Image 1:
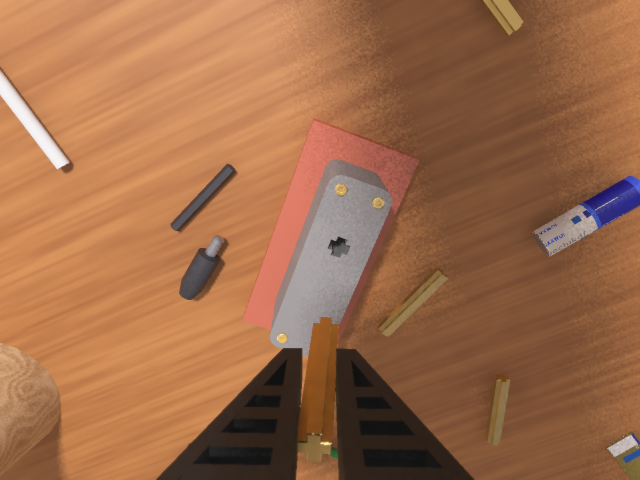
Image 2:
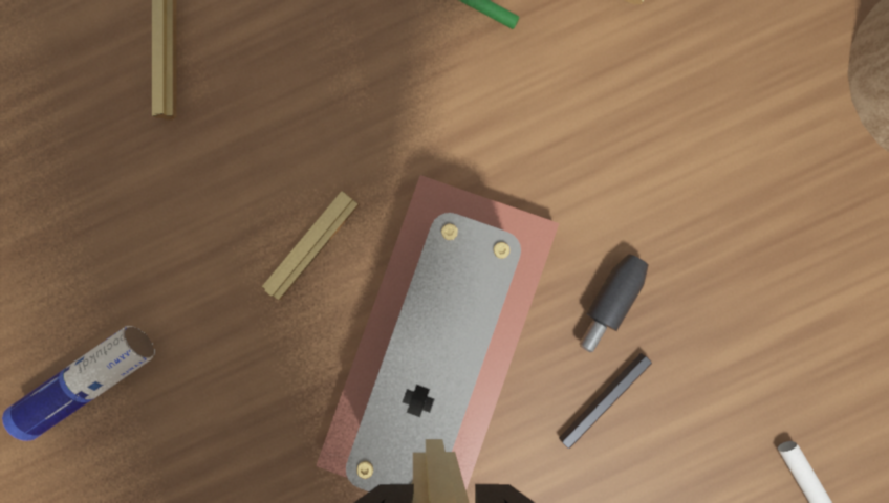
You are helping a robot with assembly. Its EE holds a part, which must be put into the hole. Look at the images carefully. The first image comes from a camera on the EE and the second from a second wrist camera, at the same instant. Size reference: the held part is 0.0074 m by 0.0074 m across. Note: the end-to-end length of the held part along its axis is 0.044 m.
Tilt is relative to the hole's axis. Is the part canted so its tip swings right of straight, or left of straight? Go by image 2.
Left
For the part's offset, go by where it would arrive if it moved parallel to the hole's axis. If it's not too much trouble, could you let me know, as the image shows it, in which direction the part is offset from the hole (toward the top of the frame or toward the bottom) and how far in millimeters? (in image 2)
Toward the top of the frame, 2.9 mm
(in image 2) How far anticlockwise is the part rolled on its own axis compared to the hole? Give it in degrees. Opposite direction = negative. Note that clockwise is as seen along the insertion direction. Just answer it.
20
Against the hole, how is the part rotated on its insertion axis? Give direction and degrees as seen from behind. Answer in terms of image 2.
Anticlockwise 20°
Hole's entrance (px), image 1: (339, 247)
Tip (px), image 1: (326, 327)
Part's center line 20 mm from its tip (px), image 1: (321, 371)
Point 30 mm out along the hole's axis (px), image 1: (343, 279)
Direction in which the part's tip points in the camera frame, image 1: [0.07, -0.38, 0.92]
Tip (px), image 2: (433, 460)
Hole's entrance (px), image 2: (418, 400)
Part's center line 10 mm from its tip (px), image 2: (436, 480)
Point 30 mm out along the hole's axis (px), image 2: (408, 432)
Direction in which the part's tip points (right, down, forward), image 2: [-0.06, 0.08, 0.99]
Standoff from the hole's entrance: 56.6 mm
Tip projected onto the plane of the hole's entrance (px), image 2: (442, 390)
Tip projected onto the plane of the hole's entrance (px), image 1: (321, 254)
